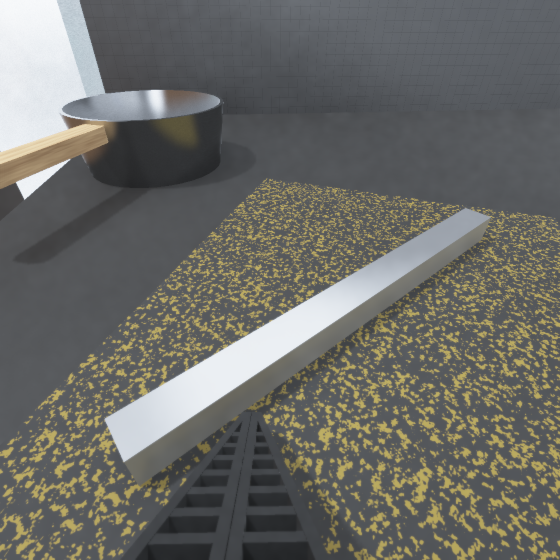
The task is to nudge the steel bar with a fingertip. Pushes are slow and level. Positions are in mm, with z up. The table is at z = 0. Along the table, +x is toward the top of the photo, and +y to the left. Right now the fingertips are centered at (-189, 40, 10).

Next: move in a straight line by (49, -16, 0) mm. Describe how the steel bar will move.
It slides, and turns clockwise by about 10° (seen from above).

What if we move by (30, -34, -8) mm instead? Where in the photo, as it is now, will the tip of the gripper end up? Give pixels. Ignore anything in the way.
(327, 376)
